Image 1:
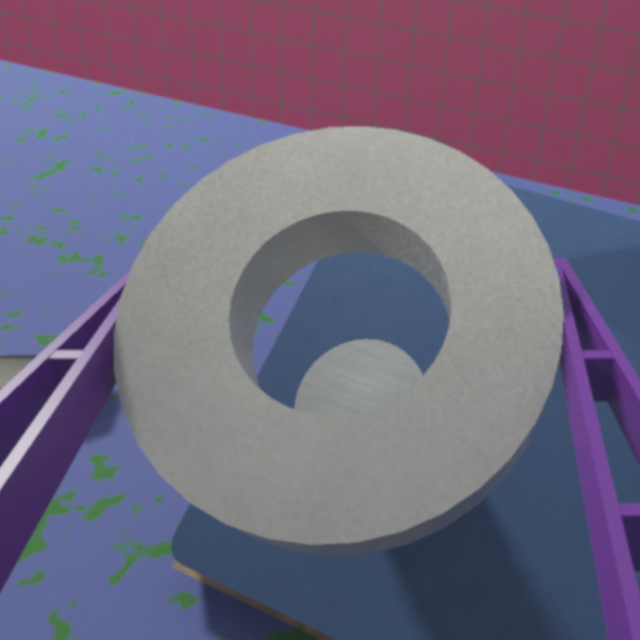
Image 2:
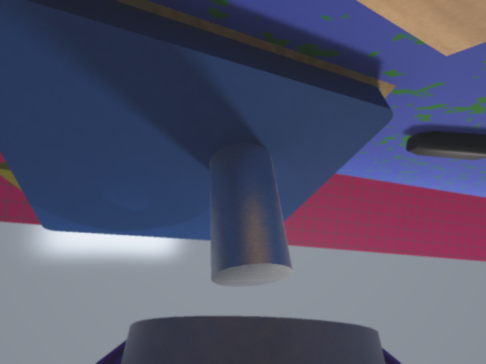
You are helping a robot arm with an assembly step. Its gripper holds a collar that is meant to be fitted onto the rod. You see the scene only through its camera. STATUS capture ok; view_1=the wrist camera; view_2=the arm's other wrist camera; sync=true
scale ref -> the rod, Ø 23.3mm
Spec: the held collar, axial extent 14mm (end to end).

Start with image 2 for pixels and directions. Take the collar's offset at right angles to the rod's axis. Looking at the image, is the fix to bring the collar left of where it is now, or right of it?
The fix is to bring it right.
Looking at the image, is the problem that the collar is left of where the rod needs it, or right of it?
It's left of it.
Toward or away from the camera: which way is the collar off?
Away from the camera
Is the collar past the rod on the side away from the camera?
Yes
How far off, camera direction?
6.4 mm too far from the camera.
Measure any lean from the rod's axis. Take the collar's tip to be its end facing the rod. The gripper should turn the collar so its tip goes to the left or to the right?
So the tip goes to the left.
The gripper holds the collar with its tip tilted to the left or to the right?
The tip is tilted to the right.
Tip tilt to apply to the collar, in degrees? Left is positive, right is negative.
+6°
